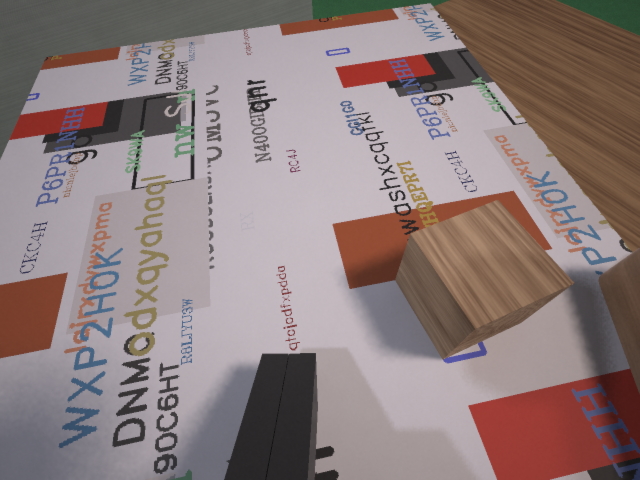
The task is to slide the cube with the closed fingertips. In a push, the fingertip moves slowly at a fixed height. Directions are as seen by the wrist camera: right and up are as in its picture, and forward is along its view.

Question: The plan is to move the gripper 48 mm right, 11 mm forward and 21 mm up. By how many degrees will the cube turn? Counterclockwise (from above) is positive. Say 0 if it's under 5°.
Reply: 0
